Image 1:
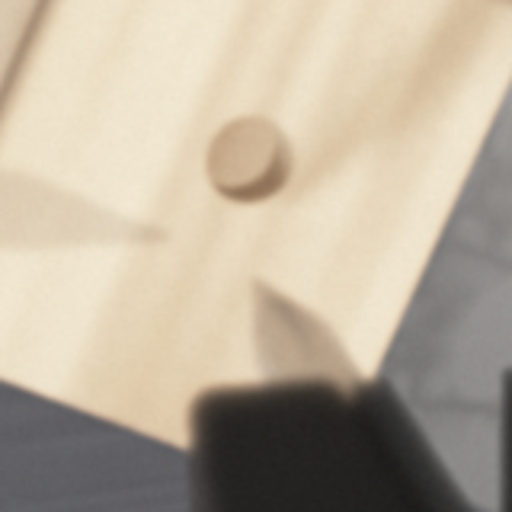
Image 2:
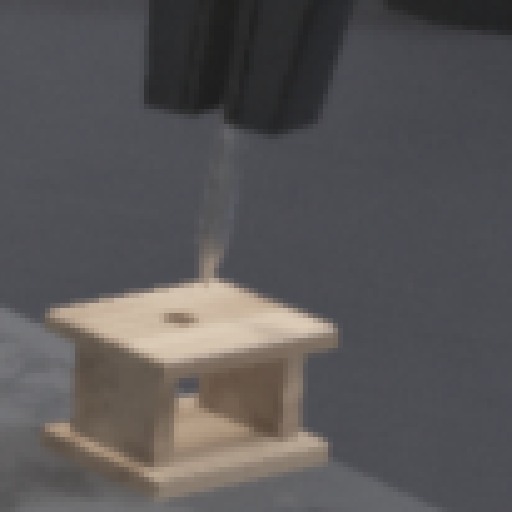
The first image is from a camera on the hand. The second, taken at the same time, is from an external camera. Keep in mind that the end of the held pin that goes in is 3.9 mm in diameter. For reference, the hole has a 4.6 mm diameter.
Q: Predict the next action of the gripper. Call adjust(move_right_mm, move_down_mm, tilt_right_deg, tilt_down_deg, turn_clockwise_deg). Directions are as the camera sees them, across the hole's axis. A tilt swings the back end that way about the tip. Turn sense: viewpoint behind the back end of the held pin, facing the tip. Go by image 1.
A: adjust(0.7, -5.0, 4, -7, 0)
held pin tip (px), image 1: (256, 282)
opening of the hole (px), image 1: (249, 159)
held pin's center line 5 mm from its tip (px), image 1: (289, 338)
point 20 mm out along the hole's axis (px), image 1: (442, 336)
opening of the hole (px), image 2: (179, 319)
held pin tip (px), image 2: (204, 286)
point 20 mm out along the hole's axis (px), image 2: (189, 159)
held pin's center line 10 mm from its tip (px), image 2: (218, 207)
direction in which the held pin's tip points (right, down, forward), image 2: [-0.16, 0.92, 0.36]
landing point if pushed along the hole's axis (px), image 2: (203, 310)
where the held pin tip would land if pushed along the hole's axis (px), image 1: (233, 257)
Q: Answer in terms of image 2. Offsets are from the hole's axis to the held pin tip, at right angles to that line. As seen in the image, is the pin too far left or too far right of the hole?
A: Too far right
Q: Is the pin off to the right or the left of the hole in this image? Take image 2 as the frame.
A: The right
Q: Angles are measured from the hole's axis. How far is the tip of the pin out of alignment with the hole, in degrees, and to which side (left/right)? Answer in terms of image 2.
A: 6 degrees, left
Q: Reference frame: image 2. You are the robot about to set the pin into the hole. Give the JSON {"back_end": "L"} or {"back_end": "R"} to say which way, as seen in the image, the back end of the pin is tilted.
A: {"back_end": "R"}
